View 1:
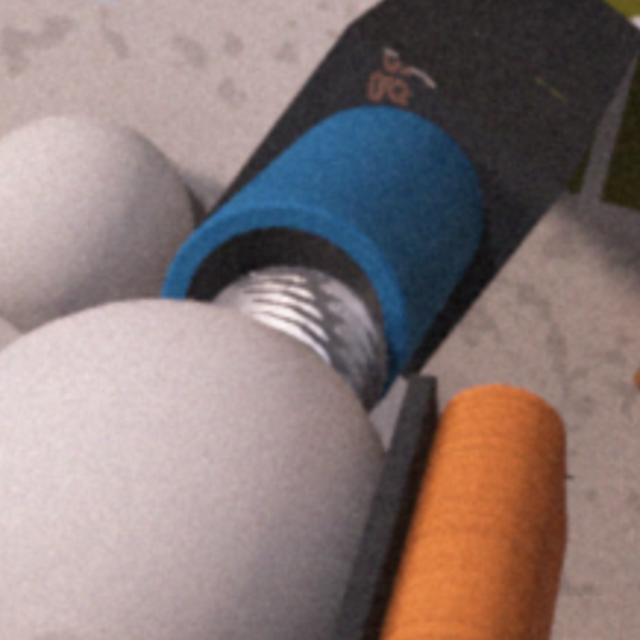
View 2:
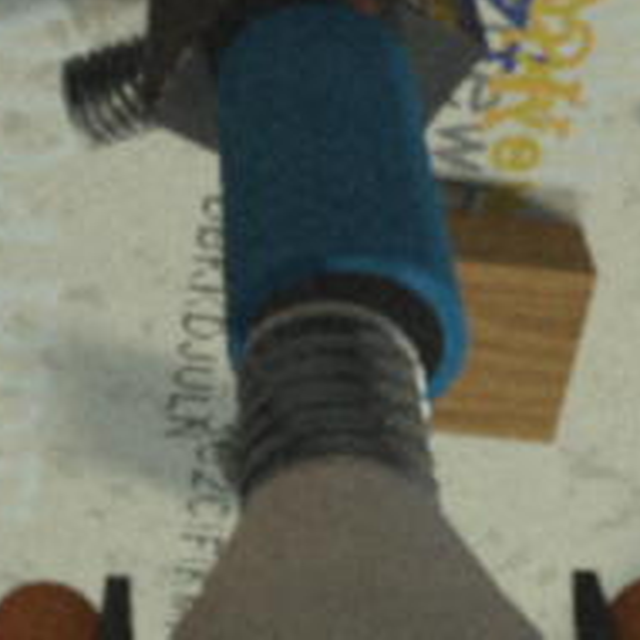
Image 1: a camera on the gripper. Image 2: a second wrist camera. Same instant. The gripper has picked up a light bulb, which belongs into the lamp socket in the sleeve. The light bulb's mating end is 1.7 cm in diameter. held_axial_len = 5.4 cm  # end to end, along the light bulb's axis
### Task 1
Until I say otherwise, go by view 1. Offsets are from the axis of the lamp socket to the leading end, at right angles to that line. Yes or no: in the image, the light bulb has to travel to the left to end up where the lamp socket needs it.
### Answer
Yes
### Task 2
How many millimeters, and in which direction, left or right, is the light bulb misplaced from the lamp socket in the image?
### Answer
1.9 mm, right
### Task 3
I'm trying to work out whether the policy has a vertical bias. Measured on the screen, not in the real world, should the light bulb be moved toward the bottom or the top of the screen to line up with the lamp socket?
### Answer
Top
